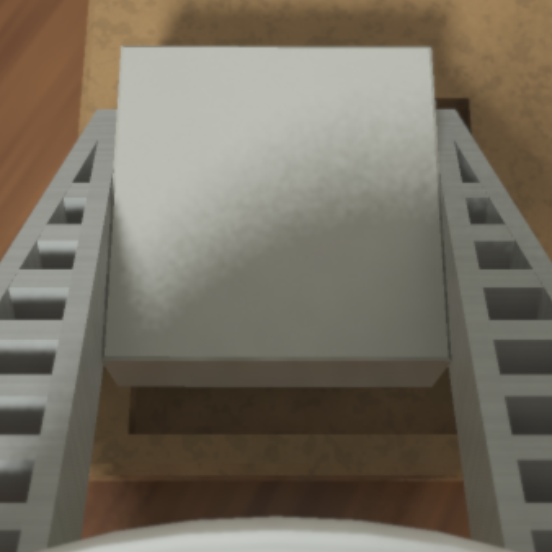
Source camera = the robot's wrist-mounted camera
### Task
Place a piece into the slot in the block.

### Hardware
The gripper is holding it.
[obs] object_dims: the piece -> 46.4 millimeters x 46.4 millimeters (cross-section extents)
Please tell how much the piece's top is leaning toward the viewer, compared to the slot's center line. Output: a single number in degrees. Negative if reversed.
0
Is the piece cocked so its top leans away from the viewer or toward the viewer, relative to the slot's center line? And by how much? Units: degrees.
0°
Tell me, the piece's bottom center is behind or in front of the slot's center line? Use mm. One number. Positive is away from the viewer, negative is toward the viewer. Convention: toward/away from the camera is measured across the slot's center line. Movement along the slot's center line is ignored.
2.7
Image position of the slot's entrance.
(309, 255)
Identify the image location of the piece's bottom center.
(275, 236)
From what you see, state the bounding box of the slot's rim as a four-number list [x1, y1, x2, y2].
[128, 98, 495, 434]
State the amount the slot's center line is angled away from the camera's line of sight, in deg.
16
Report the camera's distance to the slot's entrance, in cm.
18.0 cm
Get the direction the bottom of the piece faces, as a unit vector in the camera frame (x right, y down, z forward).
[-0.01, 0.43, 0.91]
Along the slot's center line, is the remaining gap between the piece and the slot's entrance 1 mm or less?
Yes
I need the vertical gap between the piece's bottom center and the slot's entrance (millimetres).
0.5
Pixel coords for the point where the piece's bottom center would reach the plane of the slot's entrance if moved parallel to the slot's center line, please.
(275, 237)
